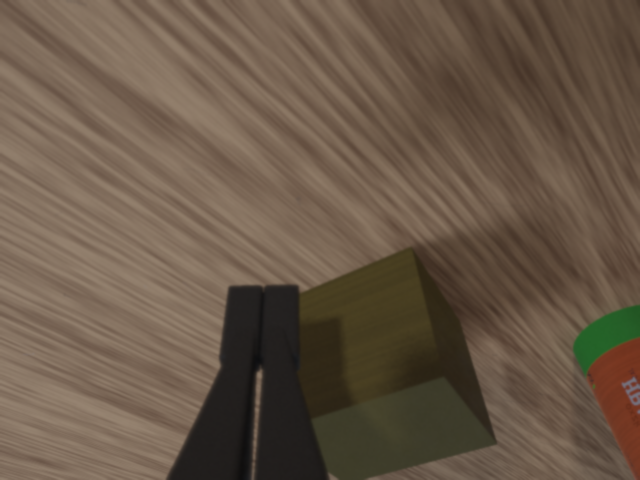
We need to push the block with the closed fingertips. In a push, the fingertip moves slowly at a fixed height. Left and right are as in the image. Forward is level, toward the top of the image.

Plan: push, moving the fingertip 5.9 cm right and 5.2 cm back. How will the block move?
It slides, and turns clockwise by about 40° (seen from above).

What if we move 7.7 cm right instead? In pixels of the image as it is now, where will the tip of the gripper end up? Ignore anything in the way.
[550, 284]
